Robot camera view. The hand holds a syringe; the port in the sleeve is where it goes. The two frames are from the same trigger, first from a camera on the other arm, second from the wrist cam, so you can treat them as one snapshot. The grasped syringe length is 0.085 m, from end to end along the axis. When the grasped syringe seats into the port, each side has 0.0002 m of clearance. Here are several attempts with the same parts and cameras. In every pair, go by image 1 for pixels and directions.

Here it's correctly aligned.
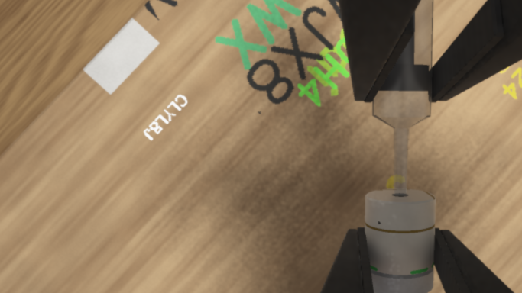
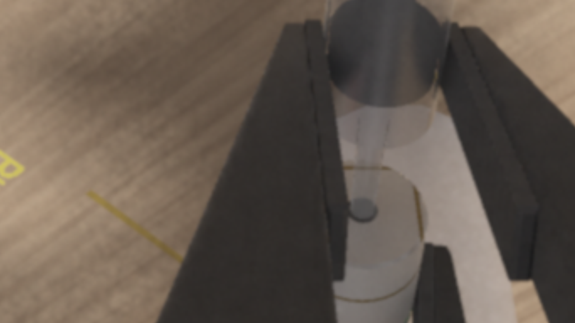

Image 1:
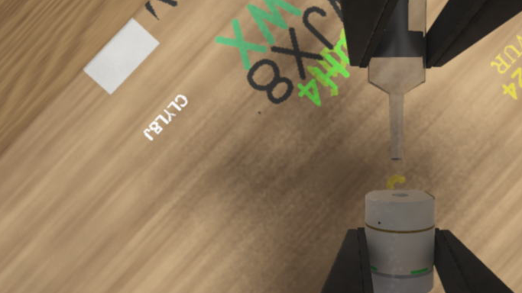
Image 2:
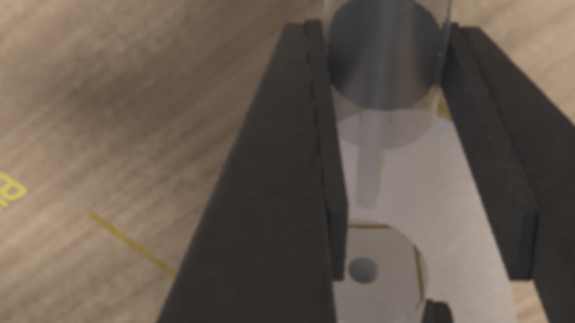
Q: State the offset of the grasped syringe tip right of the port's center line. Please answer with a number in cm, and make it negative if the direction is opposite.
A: -0.1
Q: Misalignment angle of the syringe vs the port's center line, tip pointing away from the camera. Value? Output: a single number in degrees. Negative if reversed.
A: 4
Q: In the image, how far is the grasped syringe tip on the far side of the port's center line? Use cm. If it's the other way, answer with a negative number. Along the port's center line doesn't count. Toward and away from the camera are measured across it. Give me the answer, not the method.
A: 0.5
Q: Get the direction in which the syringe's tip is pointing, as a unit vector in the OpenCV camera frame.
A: [0.01, 0.98, 0.20]
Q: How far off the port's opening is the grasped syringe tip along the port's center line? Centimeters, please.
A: 0.8 cm

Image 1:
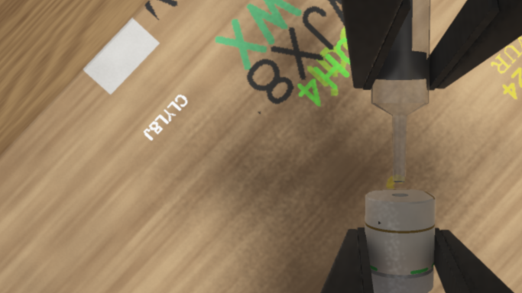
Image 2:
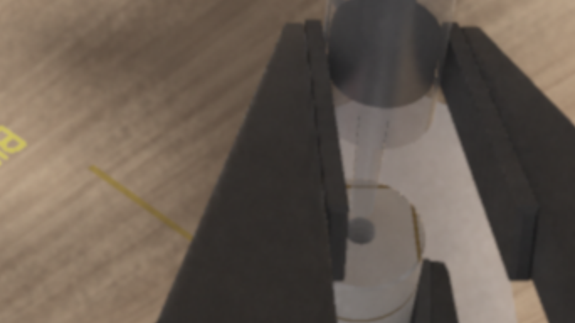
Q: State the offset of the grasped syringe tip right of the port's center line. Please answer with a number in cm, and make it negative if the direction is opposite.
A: 0.0
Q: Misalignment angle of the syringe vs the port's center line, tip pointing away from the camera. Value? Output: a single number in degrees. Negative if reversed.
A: -2
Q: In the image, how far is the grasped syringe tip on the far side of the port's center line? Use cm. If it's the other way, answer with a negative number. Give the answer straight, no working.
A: 0.1
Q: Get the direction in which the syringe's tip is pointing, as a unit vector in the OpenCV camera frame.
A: [0.00, 0.99, 0.10]
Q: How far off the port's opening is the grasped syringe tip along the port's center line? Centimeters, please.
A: 0.3 cm

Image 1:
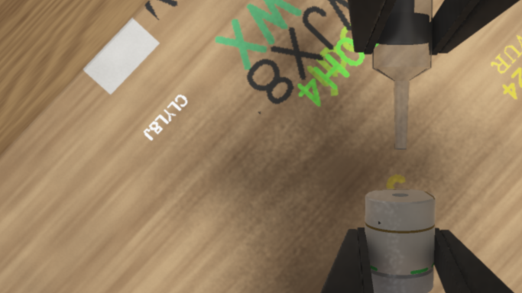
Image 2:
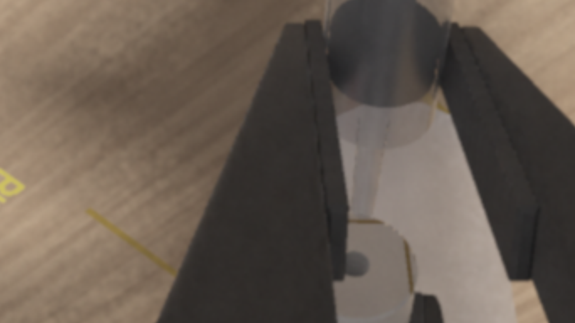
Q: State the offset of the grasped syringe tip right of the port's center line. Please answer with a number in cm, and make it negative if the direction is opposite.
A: 0.0
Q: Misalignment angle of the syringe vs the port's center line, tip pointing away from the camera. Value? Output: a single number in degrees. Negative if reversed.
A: 0
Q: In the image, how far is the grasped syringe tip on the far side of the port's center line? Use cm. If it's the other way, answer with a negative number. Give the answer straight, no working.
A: 0.0
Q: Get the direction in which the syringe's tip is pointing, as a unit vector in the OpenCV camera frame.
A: [0.00, 0.99, 0.14]
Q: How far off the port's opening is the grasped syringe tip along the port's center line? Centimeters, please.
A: 1.2 cm
